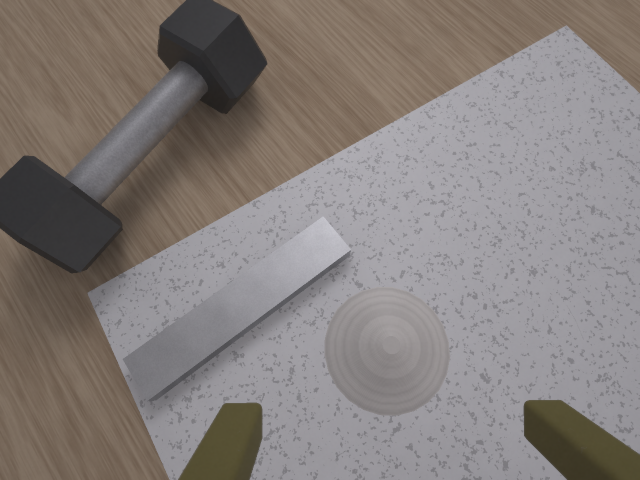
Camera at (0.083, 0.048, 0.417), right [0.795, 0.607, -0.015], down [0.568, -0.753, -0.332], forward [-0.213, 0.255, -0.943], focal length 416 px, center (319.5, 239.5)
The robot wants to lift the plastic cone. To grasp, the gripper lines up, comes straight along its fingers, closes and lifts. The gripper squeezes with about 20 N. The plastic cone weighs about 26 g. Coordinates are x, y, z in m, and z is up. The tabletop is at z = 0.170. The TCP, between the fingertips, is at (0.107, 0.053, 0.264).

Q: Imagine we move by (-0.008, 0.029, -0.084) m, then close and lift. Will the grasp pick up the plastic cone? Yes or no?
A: No

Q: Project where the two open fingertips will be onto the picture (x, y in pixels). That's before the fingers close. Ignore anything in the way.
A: (307, 353) and (465, 351)
